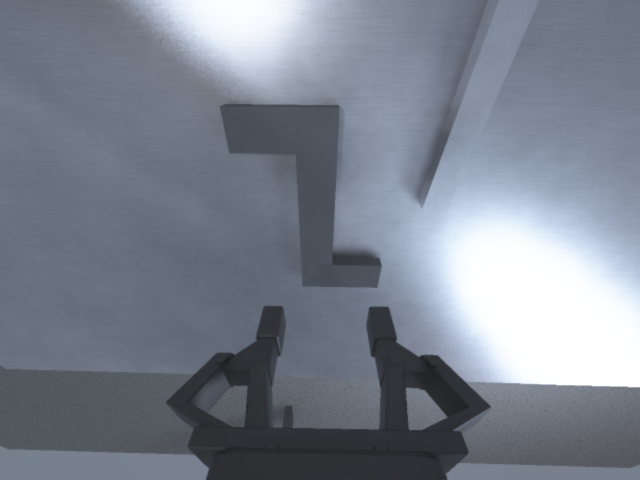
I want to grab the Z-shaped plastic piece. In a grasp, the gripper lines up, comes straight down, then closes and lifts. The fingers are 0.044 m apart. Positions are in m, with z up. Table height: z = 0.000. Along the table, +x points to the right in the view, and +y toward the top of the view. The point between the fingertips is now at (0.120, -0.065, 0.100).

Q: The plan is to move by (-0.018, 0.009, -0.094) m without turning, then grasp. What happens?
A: A finger hits the Z-shaped plastic piece on the way in.
